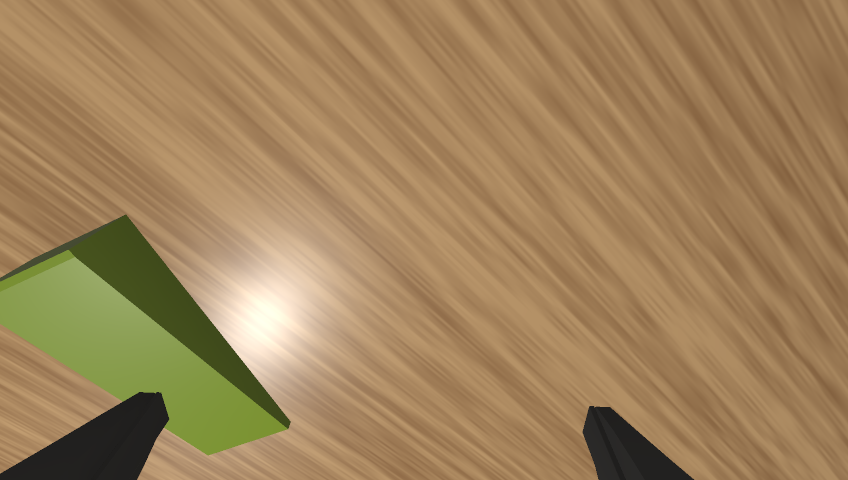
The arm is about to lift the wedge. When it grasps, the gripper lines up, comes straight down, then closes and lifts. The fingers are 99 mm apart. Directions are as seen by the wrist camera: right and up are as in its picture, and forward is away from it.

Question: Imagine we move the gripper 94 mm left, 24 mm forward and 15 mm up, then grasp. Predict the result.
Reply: It's held firmly, and lifts cleanly.
